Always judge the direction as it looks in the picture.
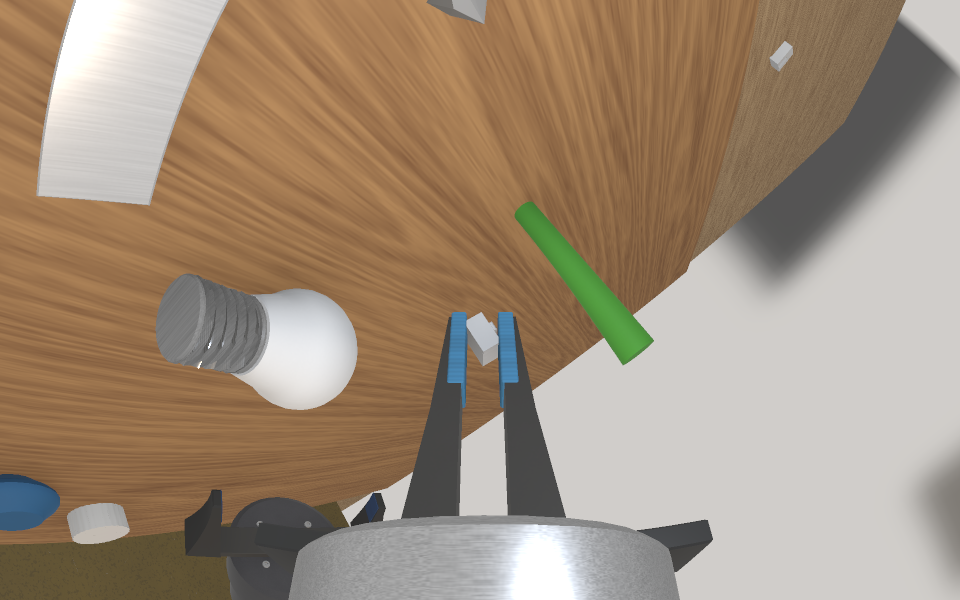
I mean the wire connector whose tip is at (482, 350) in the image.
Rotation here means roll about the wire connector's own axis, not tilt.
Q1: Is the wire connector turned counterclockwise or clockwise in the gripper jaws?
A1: Counterclockwise
